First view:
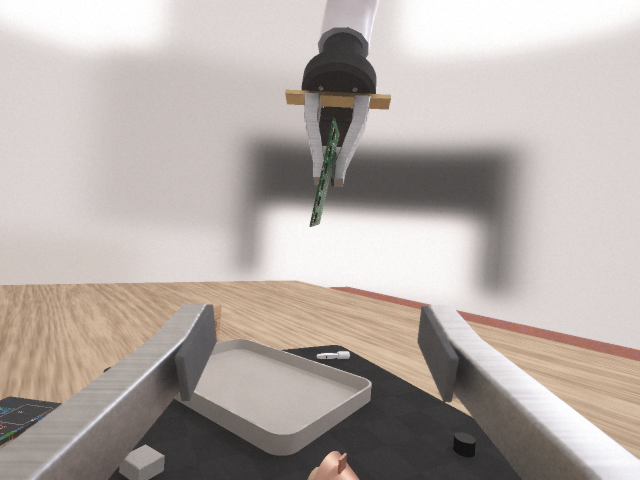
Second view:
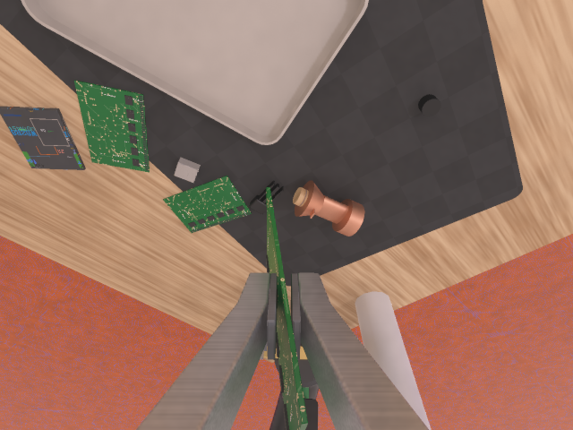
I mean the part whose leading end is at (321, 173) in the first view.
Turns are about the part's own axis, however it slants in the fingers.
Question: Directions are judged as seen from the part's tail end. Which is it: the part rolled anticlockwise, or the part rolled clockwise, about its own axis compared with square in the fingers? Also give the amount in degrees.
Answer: Anticlockwise, 8.2 degrees
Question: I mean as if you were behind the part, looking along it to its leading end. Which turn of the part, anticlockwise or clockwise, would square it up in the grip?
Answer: Clockwise
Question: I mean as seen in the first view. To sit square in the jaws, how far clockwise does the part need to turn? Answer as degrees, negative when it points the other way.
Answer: -8.2
